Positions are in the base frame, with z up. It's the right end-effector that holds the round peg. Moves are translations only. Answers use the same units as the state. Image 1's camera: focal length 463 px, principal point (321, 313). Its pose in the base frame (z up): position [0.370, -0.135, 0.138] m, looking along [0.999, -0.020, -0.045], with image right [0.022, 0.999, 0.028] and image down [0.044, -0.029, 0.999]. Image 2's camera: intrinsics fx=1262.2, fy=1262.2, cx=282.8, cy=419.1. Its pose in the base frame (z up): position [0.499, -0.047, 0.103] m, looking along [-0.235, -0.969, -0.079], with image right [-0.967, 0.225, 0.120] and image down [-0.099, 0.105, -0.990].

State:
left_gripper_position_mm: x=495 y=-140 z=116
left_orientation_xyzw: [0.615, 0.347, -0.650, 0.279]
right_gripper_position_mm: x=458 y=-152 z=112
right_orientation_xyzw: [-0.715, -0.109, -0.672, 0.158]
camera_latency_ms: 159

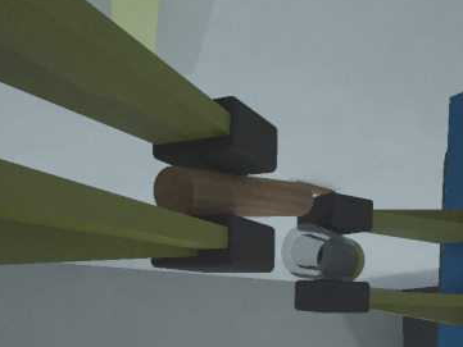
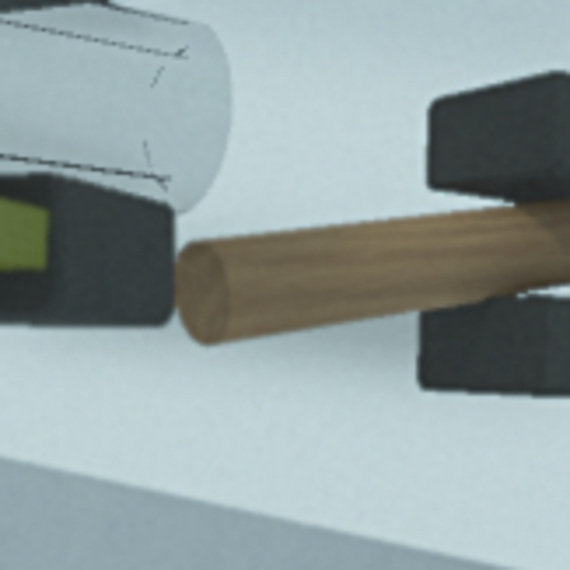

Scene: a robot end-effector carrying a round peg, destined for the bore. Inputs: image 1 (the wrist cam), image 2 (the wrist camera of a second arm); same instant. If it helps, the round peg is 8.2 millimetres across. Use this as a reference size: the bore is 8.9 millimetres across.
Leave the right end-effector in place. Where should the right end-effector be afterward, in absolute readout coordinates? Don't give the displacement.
x=458 y=-152 z=112
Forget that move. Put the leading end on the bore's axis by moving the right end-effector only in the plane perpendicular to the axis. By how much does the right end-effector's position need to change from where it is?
x=1 y=0 z=13
